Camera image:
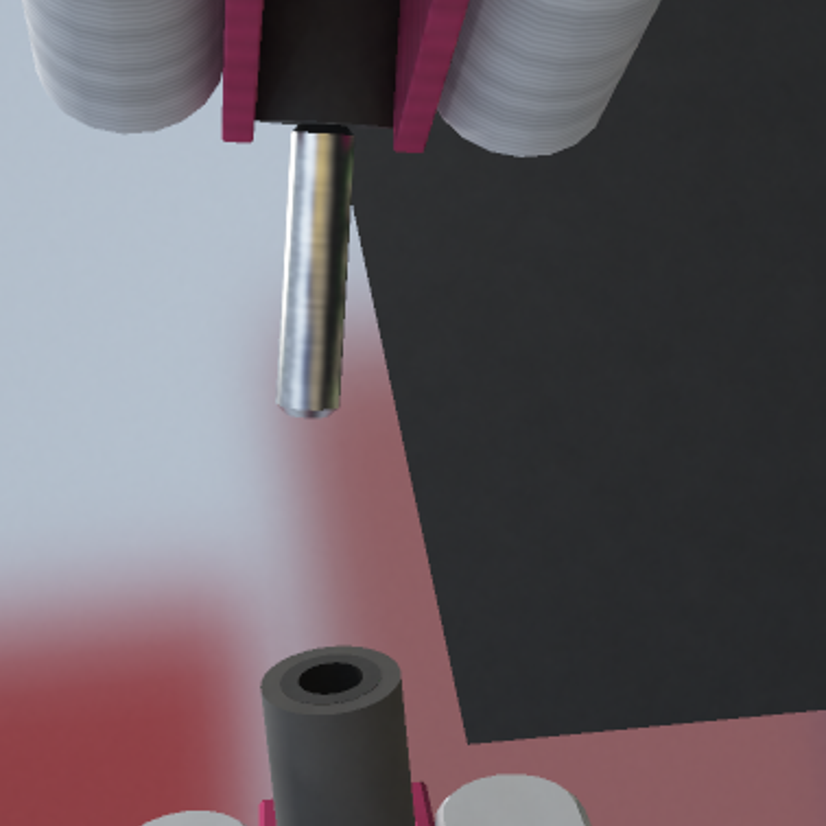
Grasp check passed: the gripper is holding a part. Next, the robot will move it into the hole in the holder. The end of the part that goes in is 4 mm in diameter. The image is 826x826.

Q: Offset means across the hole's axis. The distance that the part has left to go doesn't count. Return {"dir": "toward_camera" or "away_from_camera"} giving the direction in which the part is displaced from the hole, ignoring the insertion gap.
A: {"dir": "toward_camera"}

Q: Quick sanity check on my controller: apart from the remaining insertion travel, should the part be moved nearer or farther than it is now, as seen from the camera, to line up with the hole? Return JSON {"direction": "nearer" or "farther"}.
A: {"direction": "farther"}

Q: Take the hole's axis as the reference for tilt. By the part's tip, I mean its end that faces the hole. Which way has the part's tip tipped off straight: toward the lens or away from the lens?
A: Toward the lens, by 7°.

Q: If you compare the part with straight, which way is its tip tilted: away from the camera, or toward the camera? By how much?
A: Toward the camera, 7 degrees

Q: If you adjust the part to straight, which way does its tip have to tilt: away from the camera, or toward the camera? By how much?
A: Away from the camera, 7 degrees

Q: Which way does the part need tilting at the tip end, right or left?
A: Right

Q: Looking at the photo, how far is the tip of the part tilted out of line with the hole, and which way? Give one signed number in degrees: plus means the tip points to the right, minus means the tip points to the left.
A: -9°

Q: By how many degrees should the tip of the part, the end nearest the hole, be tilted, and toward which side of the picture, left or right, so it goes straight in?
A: 9° to the right
